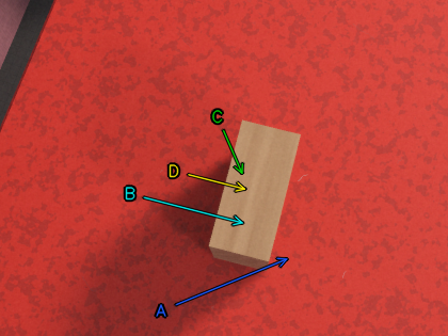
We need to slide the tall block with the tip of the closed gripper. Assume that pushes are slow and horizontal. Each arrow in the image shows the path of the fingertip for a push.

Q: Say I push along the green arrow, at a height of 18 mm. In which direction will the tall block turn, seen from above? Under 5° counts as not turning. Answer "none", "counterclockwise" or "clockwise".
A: clockwise
